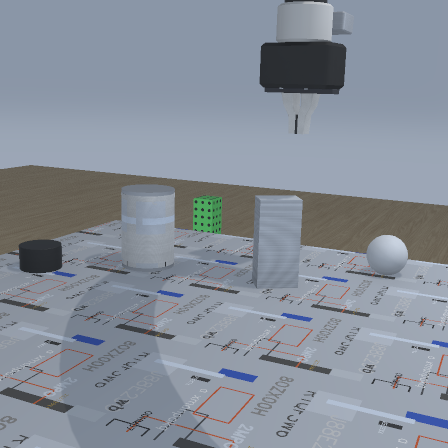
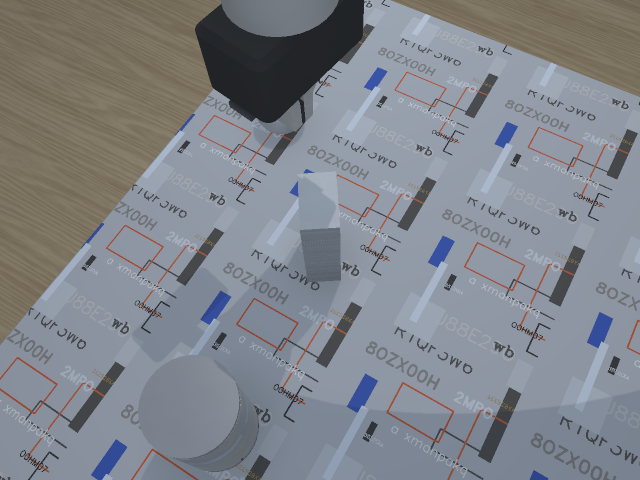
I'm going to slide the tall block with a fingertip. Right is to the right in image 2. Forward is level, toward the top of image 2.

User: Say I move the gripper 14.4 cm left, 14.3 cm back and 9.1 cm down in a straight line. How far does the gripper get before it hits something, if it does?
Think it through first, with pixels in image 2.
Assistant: Path of the gripper's tip: [295, 116] to [115, 343]
Height above the table: 19.6 cm to 10.4 cm
Nothing is in the way.
Answer: All the way
